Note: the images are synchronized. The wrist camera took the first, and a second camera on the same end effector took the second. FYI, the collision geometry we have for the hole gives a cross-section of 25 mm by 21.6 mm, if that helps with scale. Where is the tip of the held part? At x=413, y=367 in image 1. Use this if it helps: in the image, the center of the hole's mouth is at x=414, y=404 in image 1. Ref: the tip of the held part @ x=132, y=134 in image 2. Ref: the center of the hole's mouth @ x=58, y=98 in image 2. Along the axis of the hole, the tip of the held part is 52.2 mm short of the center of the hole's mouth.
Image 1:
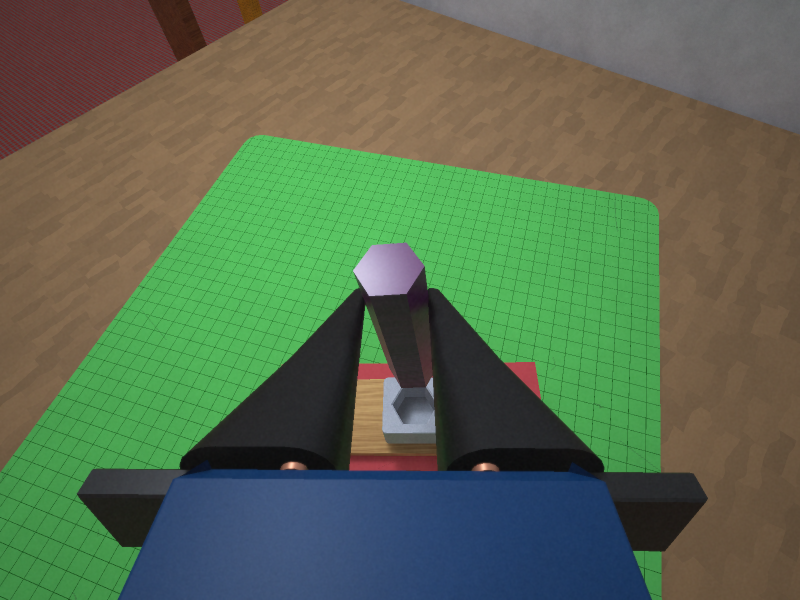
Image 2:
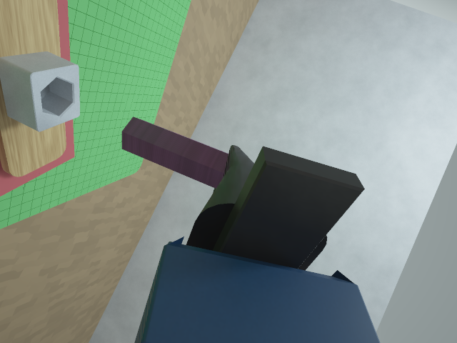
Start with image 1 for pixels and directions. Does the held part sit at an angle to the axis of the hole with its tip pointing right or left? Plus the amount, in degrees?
4° right
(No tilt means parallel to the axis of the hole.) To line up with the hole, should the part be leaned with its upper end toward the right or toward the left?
Its upper end should be leaned toward the right.
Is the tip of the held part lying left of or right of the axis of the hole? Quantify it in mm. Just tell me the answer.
0.4 mm right
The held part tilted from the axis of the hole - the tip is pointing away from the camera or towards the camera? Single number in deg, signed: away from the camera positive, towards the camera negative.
0
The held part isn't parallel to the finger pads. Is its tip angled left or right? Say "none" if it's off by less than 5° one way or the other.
right
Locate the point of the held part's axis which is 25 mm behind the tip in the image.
x=407, y=344
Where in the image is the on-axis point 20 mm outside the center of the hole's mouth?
x=413, y=391
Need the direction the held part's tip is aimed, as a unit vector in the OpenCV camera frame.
[0.12, 0.52, 0.85]
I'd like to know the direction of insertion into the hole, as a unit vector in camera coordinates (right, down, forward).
[0.05, 0.53, 0.85]
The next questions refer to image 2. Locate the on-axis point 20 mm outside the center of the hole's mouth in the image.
x=86, y=111
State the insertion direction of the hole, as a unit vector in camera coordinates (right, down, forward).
[-0.90, -0.42, 0.14]
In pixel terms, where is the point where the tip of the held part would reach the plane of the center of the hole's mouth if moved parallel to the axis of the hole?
x=58, y=98
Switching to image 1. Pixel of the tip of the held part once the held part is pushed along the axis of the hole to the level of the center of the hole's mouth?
x=415, y=404
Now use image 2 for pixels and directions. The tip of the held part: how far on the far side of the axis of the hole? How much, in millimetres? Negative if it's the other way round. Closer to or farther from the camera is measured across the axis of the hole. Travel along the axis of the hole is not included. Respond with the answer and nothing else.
0.2
